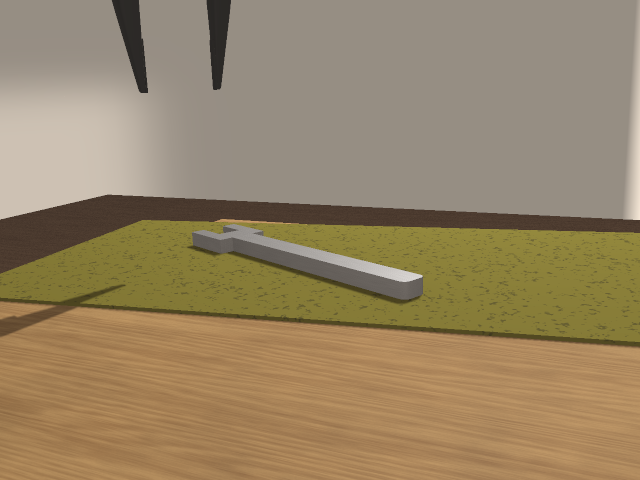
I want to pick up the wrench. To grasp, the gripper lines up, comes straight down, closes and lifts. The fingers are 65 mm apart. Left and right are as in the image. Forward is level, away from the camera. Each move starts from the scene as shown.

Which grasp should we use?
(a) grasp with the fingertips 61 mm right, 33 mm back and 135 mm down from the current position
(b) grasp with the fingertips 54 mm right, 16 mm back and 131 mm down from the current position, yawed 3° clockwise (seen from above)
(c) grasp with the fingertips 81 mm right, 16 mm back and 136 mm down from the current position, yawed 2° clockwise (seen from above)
(c)

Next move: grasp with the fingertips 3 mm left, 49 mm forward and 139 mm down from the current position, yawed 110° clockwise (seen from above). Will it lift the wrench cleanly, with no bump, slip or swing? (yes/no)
no

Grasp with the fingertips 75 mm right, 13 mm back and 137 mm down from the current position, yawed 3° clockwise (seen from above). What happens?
It's held firmly, and lifts cleanly.

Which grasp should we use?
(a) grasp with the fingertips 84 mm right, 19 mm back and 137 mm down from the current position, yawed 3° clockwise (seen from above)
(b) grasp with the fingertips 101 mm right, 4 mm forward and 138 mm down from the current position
(a)

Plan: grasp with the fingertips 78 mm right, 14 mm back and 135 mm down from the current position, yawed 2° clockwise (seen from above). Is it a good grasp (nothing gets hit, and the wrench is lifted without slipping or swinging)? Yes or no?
Yes
